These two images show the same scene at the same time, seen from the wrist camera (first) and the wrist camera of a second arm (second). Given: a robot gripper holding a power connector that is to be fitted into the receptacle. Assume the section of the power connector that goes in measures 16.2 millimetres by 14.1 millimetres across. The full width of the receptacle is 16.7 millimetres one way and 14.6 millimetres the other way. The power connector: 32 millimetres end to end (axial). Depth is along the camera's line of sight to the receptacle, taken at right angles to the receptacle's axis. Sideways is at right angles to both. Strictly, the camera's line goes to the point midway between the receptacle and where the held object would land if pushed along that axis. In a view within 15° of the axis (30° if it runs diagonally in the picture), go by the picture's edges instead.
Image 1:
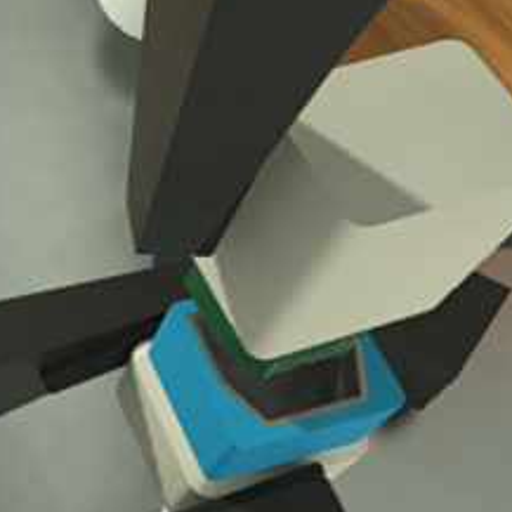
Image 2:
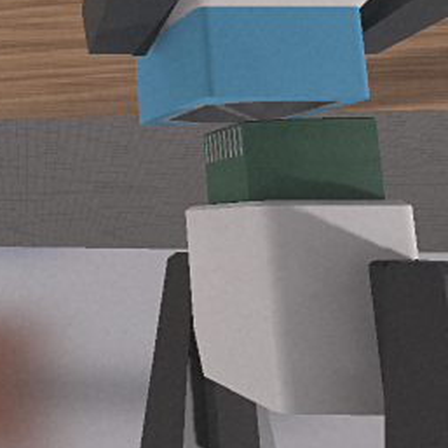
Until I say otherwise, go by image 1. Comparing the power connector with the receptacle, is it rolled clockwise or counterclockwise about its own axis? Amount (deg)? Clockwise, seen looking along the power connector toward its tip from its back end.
Counterclockwise, 2°

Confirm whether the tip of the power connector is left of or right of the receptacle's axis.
Left

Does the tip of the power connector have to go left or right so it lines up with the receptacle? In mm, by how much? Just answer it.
Right, 3.7 mm

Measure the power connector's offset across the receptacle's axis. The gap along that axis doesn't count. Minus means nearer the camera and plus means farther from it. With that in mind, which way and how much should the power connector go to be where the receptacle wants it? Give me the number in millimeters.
-2.2 mm

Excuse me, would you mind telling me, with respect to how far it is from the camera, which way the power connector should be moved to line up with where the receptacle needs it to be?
Nearer the camera
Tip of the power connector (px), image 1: (272, 314)
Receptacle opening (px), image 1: (284, 353)
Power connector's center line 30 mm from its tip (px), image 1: (399, 144)
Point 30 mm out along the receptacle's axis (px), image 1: (415, 195)
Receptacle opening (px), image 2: (241, 112)
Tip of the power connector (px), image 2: (277, 127)
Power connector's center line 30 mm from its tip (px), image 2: (300, 373)
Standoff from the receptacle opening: 2.0 mm
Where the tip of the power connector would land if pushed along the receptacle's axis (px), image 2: (275, 112)
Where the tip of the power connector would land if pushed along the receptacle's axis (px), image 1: (266, 322)
